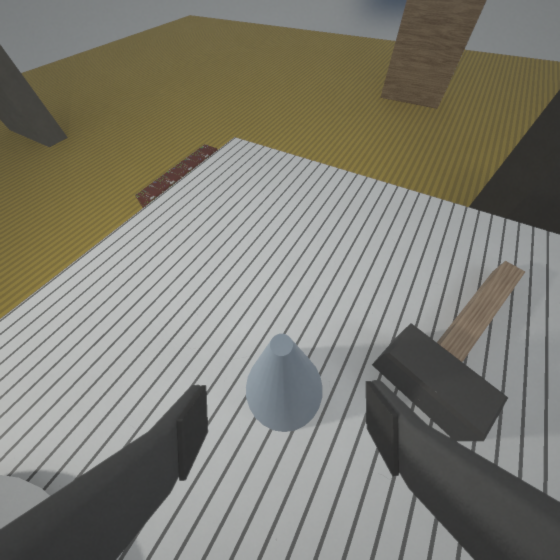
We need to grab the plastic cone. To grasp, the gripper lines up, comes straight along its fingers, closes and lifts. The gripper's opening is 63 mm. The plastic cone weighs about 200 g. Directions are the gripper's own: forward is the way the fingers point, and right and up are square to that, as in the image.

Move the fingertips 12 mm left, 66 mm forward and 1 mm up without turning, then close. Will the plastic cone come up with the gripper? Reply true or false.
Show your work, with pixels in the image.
Open fingertips: (220, 352) and (314, 349)
Their height above the table: 97 mm
Way in: clear.
The fingers overlap it by 32 mm from their tips.
Width at the pads: 28 mm
Once gripped, the pads press on it about 15° from head-on.
Weight: about 200 g
Center of mass: (283, 378)
The pads can hold that.
Answer: true

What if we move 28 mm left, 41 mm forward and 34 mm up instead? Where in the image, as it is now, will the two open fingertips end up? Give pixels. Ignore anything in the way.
(177, 310) and (289, 307)

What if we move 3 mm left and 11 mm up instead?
(200, 382) and (358, 378)

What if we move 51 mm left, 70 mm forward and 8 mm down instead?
(165, 364) and (257, 362)

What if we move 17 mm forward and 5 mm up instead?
(218, 378) and (353, 375)
